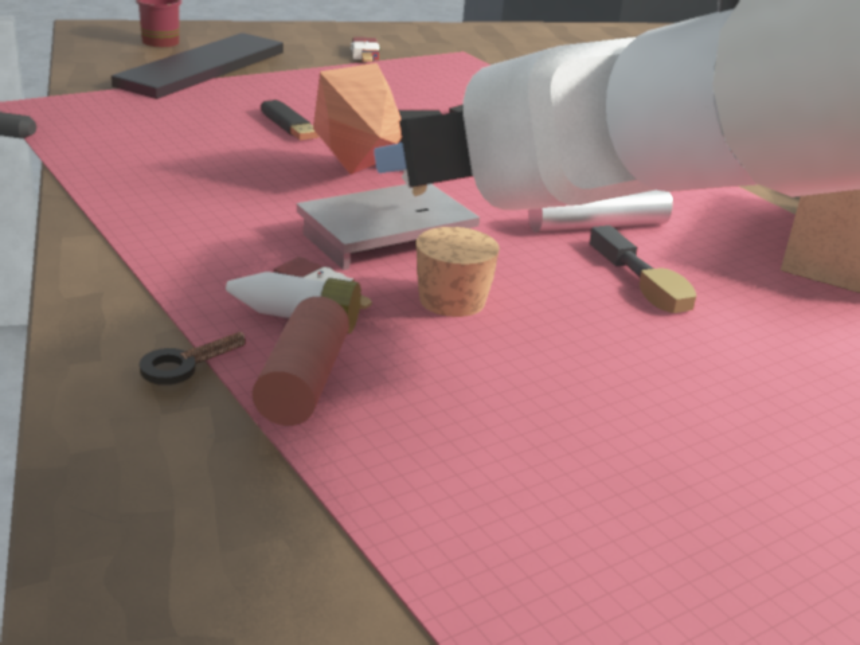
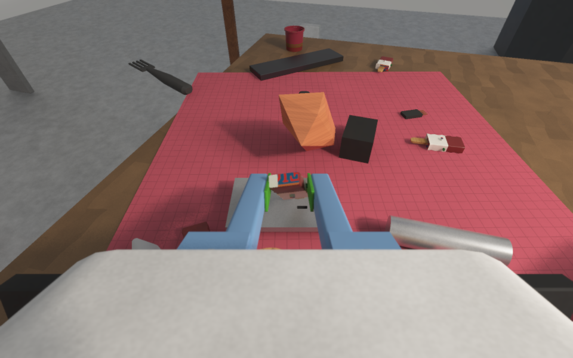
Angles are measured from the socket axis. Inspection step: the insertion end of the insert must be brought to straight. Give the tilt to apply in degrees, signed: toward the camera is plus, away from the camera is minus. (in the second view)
31.1°

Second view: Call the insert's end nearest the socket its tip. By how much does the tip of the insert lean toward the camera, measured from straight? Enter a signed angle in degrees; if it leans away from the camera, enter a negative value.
-31.1°

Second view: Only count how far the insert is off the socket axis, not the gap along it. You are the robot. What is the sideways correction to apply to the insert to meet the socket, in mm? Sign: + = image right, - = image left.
+1.4 mm

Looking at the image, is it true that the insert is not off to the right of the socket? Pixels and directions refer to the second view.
Yes

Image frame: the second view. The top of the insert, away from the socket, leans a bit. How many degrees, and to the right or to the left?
11.6° to the left

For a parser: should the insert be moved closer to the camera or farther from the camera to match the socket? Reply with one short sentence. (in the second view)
It should be moved closer to the camera.

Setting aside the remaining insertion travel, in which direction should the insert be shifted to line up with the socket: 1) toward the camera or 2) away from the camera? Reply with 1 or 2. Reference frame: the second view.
1

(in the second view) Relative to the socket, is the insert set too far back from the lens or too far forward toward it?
Too far back from the lens, 2.3 mm.
